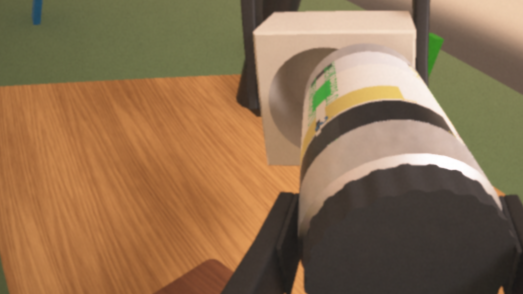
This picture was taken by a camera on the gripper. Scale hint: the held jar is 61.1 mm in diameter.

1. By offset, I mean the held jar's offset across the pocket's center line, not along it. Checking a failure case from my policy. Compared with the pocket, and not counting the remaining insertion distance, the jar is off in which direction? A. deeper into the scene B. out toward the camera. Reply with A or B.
B
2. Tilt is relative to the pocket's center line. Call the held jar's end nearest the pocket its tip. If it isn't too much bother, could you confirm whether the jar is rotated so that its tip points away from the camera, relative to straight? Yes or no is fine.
Yes
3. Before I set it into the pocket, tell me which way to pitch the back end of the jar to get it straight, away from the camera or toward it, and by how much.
Away from the camera by 1.6°
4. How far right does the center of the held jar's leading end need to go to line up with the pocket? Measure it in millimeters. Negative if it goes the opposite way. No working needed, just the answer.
-19
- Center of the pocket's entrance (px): (326, 104)
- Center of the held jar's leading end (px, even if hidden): (363, 99)
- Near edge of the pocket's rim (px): (334, 48)
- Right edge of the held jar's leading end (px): (416, 106)
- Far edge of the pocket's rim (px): (318, 154)
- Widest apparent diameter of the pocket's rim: 117 px
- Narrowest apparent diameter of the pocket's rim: 107 px
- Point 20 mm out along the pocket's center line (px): (321, 120)
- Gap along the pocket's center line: 8 mm
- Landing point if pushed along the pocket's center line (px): (364, 93)
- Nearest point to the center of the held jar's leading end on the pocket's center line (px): (324, 110)
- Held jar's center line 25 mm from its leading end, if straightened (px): (362, 120)
